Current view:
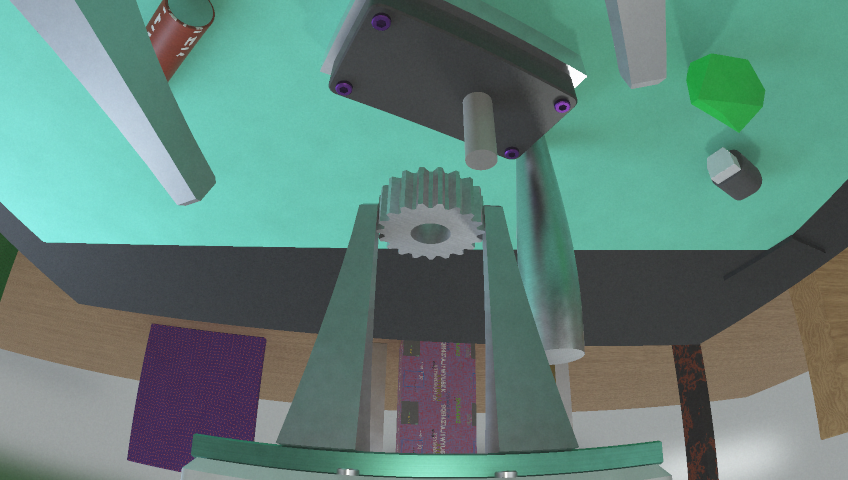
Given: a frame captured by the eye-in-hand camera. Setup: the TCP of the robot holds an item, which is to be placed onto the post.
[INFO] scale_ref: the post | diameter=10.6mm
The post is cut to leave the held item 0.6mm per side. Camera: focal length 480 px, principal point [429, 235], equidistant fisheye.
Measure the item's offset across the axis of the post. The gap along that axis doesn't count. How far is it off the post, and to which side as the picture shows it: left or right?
16.1 mm to the left
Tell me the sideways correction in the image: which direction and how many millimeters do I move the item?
Right, 16.1 mm
